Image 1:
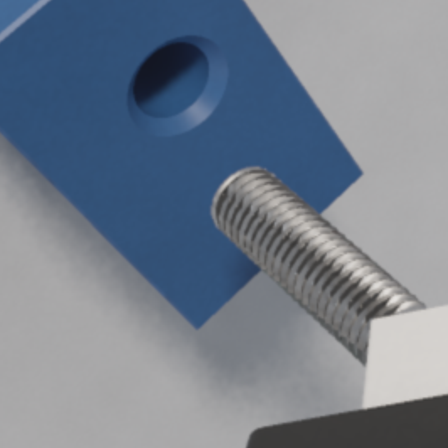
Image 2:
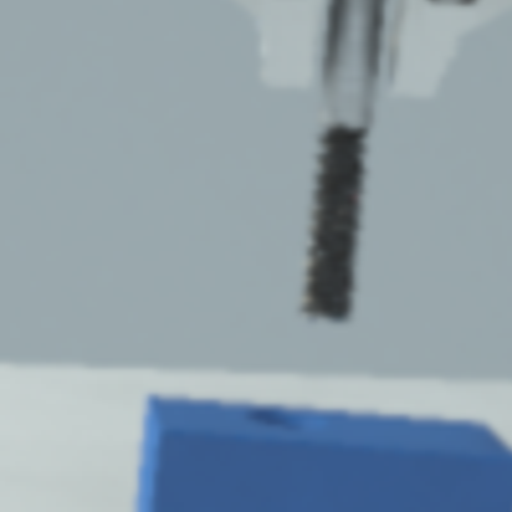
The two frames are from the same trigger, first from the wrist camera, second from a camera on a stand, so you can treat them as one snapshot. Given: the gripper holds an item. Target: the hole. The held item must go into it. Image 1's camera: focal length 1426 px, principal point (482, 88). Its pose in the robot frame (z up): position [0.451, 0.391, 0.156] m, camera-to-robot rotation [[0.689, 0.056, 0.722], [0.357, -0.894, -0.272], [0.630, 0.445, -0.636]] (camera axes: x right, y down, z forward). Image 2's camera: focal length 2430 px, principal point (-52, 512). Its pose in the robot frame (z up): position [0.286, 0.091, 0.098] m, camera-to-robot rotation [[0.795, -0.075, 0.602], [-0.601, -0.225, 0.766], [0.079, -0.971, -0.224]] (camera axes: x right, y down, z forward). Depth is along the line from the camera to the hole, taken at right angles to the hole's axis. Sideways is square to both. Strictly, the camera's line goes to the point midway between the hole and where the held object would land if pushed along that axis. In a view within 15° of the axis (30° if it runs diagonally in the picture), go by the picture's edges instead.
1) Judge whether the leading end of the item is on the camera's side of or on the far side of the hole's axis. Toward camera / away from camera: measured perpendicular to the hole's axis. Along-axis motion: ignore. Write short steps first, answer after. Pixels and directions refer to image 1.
Image 1: tip at (242, 198), hole at (178, 86)
Image 2: tip at (325, 317), hole at (286, 418)
Let g be the gap along the axis, d the offset away from image 1's camera, and s the offset downward in image 1
s ≈ 4.1 mm
In image 1 it looks 12.6 mm out along the axis: 0.66 g + 0.75 d - 0.01 s = 12.6
In image 2 it looks 15.0 mm out along the axis: 0.98 g + 0.04 d - 0.17 s = 15.0
Solving: g = 15.9 mm, d = 2.9 mm
Final answer: far side
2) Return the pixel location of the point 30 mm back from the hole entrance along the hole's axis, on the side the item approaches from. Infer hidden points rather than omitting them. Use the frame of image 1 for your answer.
(333, 225)
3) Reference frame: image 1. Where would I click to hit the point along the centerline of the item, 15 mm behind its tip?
(324, 272)
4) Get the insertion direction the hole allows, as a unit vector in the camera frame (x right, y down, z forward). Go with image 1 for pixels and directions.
[-0.63, -0.44, 0.64]
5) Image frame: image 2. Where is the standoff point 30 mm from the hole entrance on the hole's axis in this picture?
(309, 214)
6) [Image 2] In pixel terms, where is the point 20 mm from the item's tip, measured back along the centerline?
(339, 178)
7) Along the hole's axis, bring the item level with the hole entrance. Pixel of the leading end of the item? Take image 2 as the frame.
(312, 425)
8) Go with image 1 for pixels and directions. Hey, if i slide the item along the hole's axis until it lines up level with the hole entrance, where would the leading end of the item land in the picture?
(167, 127)
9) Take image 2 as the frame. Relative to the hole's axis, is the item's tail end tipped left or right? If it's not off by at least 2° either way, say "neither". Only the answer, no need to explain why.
neither
